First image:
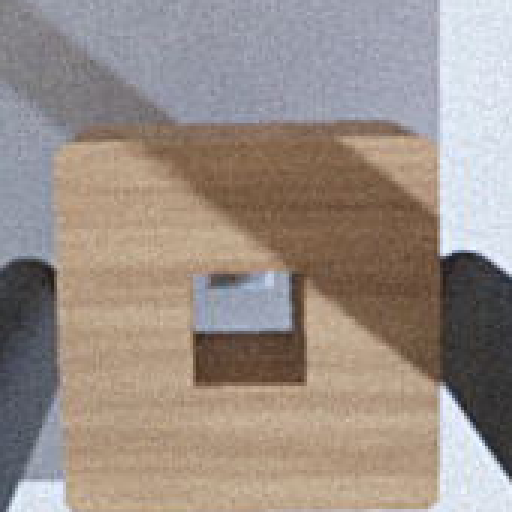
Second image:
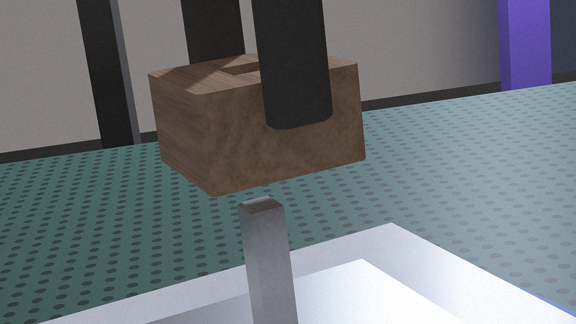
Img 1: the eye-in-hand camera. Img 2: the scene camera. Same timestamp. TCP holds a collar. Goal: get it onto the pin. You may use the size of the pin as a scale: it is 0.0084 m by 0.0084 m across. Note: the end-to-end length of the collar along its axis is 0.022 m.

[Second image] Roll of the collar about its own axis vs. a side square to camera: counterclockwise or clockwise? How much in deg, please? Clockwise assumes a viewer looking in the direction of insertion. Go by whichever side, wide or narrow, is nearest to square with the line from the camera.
Counterclockwise, 21 deg
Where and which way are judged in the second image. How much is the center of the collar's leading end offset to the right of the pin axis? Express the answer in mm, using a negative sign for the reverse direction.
1.2
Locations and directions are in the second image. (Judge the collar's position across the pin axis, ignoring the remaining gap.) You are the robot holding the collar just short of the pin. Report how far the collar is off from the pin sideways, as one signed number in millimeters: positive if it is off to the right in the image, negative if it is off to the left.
+1.2 mm
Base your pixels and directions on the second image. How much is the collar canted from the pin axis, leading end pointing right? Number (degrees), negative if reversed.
0
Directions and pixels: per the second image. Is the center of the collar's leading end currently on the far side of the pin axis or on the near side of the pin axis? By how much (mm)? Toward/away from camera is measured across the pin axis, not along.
Far side, 0.4 mm
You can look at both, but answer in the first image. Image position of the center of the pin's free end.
[238, 256]
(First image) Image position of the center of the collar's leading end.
[241, 283]
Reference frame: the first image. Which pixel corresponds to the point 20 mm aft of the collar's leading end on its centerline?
[248, 325]
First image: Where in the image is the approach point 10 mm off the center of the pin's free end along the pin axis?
[241, 272]
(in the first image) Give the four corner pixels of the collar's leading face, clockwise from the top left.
[76, 126], [401, 119], [402, 437], [84, 442]
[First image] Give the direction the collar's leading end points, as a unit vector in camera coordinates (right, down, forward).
[0.01, -0.08, 1.00]
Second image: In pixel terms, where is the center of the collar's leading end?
[259, 160]
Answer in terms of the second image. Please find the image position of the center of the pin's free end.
[259, 202]
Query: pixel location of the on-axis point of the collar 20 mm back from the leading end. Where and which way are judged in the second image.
[248, 75]
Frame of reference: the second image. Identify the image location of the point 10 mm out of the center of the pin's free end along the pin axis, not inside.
[254, 161]
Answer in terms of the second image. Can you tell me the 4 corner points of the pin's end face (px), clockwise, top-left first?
[241, 202], [267, 195], [279, 202], [252, 209]
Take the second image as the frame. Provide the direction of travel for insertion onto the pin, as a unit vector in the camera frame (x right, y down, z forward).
[0.11, 0.95, 0.28]
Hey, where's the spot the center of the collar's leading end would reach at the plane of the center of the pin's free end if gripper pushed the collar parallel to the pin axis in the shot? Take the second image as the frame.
[264, 201]
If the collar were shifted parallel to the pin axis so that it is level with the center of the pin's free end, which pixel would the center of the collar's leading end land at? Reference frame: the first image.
[238, 266]
